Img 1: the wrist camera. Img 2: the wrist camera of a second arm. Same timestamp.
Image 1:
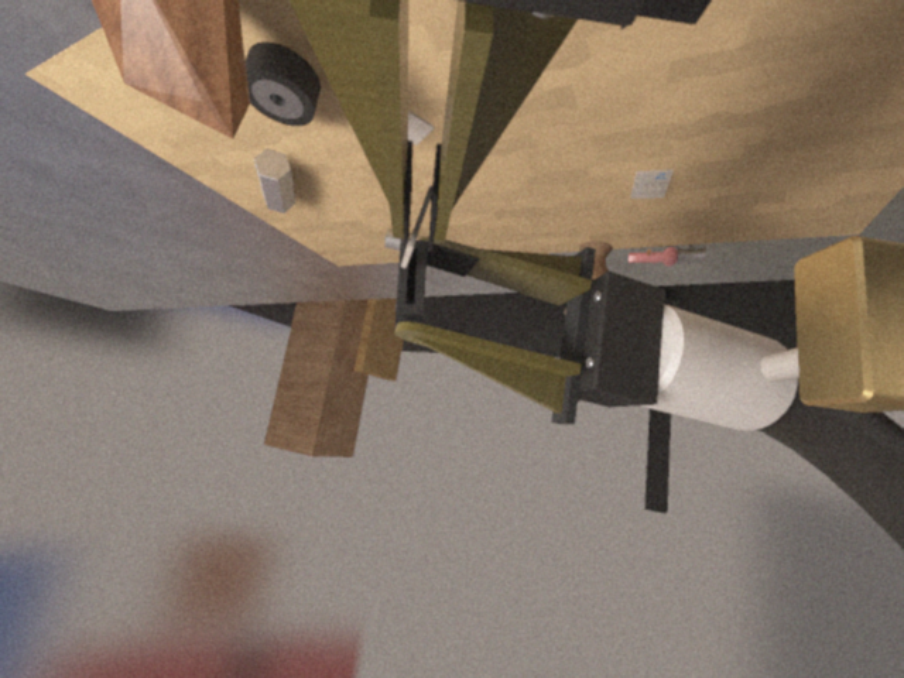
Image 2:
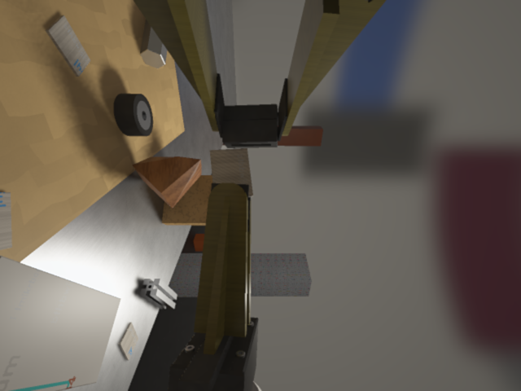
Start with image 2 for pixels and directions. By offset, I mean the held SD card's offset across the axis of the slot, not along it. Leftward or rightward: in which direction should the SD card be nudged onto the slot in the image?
Rightward
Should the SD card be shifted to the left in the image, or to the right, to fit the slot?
It should be shifted to the right.
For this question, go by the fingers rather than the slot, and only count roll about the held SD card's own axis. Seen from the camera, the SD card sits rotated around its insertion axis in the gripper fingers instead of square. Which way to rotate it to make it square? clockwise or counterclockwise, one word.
counterclockwise
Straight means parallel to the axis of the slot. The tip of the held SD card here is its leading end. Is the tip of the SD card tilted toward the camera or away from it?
away
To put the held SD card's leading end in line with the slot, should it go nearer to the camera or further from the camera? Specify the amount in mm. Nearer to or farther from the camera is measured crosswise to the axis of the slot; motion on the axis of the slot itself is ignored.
nearer, 3.6 mm
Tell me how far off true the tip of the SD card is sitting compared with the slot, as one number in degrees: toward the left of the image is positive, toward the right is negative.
7°
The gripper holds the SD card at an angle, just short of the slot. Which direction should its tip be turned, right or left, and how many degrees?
Right, 7 degrees
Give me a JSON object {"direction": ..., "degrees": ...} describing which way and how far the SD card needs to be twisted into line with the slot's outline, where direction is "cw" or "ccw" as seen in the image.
{"direction": "ccw", "degrees": 15}
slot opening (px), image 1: [411, 275]
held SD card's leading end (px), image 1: [412, 241]
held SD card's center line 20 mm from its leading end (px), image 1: [417, 226]
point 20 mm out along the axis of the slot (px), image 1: [413, 257]
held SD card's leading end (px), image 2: [228, 149]
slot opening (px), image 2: [250, 145]
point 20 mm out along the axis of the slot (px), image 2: [250, 176]
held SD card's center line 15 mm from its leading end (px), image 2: [231, 171]
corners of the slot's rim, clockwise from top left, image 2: [230, 144], [270, 143], [271, 145], [231, 146]
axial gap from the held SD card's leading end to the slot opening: 2.5 mm
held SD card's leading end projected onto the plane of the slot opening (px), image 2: [228, 145]
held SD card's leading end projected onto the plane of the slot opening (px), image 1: [412, 244]
